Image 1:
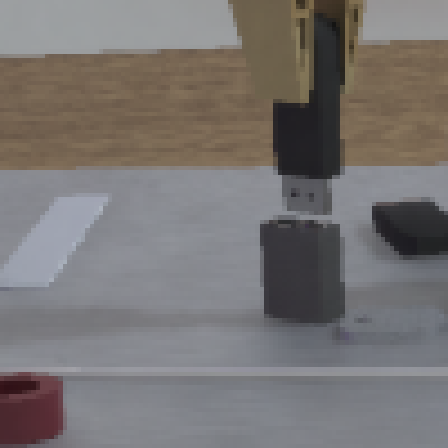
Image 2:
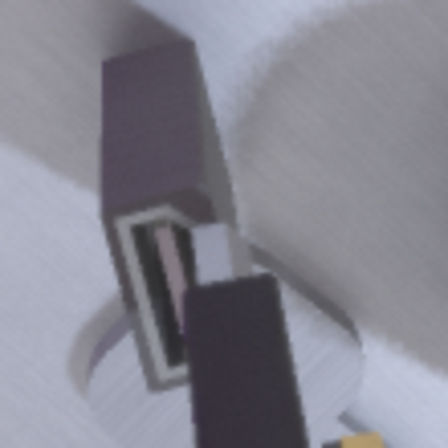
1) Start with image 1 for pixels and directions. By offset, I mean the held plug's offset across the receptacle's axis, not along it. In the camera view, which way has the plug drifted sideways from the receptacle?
To the right

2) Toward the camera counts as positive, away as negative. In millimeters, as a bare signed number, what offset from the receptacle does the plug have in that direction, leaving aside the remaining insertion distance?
-3

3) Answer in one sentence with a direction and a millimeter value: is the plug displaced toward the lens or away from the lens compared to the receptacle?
It is displaced 3 mm away from the lens.

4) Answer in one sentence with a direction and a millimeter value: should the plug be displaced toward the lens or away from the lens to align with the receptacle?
It should be displaced 3 mm toward the lens.

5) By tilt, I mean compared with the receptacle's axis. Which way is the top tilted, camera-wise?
Away from the camera.

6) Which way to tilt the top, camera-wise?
Toward the camera.
